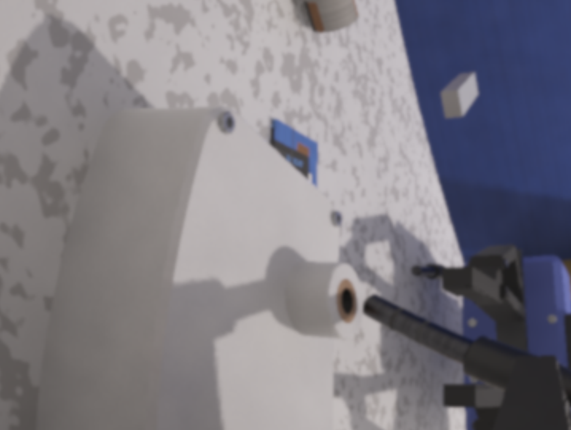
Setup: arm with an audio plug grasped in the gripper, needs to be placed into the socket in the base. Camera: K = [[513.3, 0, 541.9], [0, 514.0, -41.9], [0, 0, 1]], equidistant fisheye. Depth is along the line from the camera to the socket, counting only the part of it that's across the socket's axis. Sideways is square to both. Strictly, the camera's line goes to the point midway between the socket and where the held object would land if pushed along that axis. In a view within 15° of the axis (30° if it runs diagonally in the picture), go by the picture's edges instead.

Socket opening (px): (347, 301)
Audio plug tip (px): (368, 303)
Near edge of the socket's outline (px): (340, 300)
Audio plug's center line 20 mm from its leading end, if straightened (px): (447, 303)
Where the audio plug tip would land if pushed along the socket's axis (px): (357, 303)

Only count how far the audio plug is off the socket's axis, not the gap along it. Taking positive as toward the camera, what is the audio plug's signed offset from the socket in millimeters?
-6.1 mm

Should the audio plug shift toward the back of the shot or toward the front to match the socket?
Toward the front

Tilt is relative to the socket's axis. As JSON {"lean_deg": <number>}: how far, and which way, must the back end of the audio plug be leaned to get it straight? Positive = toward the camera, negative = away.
{"lean_deg": -12}

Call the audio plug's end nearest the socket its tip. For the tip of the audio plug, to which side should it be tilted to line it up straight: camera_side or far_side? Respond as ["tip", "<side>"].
["tip", "camera_side"]

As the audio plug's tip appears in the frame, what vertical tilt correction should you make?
Tip tilted down

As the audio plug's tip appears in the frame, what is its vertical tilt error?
Tip tilted up
